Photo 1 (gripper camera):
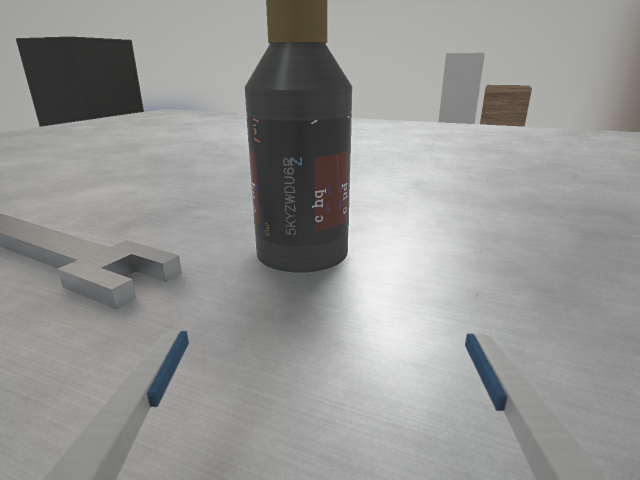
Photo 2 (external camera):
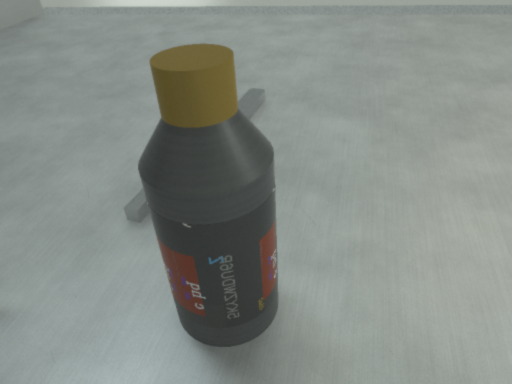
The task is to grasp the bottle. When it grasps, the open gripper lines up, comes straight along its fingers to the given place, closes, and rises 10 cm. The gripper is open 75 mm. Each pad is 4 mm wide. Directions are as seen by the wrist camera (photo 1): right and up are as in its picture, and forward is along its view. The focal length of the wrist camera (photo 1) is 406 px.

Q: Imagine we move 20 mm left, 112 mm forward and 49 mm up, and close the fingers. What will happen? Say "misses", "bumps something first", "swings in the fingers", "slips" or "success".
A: success

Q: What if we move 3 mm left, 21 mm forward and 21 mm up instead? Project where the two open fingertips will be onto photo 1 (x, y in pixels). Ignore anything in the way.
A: (200, 257) and (432, 258)

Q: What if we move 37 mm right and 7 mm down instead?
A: (325, 361) and (603, 364)

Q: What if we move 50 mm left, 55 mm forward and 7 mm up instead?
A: (109, 286) and (293, 287)

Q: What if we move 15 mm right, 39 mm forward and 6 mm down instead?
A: (263, 328) and (467, 330)

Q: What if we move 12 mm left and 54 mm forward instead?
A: (201, 305) and (387, 306)
